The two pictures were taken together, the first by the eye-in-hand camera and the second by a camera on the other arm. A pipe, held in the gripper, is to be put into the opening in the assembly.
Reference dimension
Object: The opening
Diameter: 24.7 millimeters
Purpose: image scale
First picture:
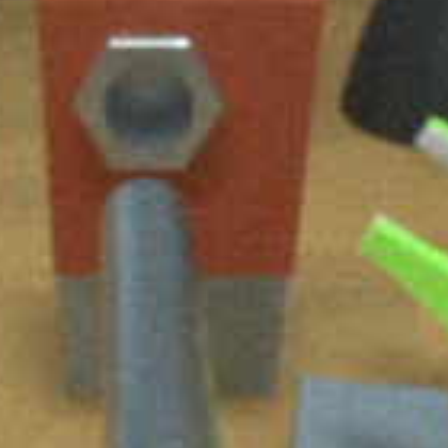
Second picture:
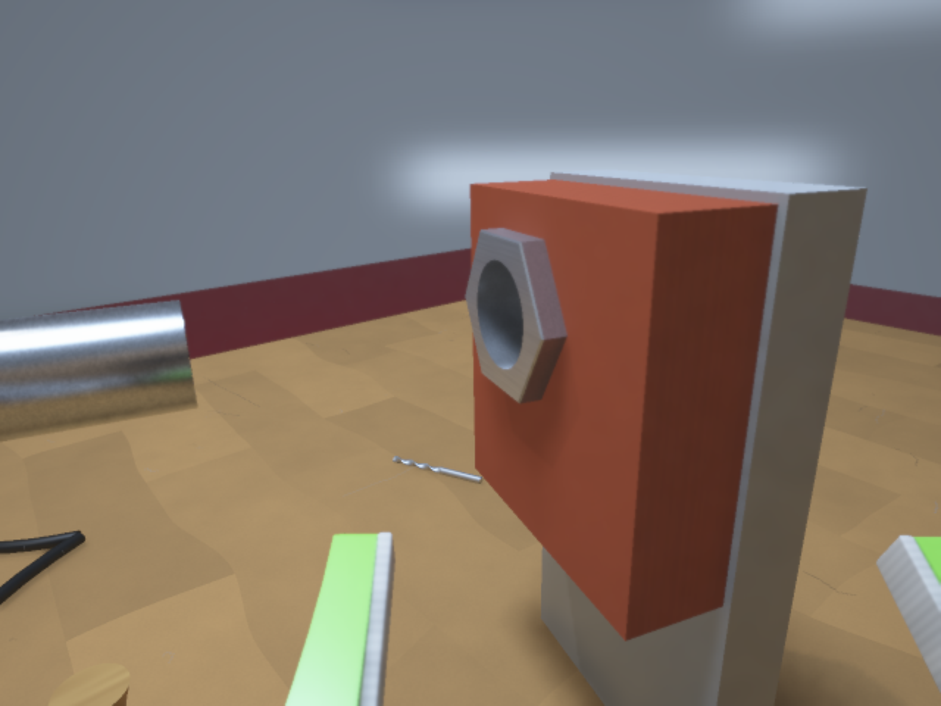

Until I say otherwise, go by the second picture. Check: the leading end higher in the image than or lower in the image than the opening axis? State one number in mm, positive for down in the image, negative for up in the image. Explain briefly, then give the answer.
Leading end at (188, 354), opening at (498, 315)
Gap along the axis ≈ 64.7 mm
Pushed straight in, it lands at (498, 314)
Its miss has a component of 0.8 px up in the image
Scale that way ≈ 4.45 px/mm
Offset = 0.8 / 4.45 = 0.2 mm
Answer: -0.2

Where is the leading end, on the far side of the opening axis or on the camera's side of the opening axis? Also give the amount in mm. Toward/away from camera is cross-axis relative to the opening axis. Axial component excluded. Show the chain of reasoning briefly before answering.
The second picture: leading end at (188, 354), opening at (498, 315)
The first picture: leading end at (146, 221), opening at (148, 109)
Let g be the gap along the axis, d the offset away from the second picture's camera, and s the offset downward in the second picture
s ≈ -0.2 mm
In the second picture it looks 59.2 mm out along the axis: 0.92 g + 0.4 d = 59.2
In the first picture it looks 0.0 mm across the axis (right is positive): -0.95 d + 0.3 s = 0.0
Solving: g = 64.4 mm, d = -0.1 mm
Answer: 0.1 mm to the camera's side

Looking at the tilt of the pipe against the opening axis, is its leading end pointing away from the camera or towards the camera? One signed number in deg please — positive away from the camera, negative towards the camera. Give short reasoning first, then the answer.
Leading end at (188, 354)
20 mm back along its center line: (67, 371)
If it were straight, that would be at (68, 370)
The difference has a component of 1.1 px towards the camera
At about 1.27 px/mm, that's 1.1 / 1.27 = 0.9 mm
Its rear end leans asin(0.9 / 20) = 3° that way, so its leading end points away from the camera
Answer: 3

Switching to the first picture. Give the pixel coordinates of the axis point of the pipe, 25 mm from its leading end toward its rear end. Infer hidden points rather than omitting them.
(150, 278)

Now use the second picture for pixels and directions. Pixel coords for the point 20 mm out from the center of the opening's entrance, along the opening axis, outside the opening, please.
(413, 326)

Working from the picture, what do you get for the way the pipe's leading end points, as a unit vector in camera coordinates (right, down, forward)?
[0.91, -0.16, 0.39]

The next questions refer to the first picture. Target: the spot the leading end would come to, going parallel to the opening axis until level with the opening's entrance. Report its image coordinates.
(148, 108)
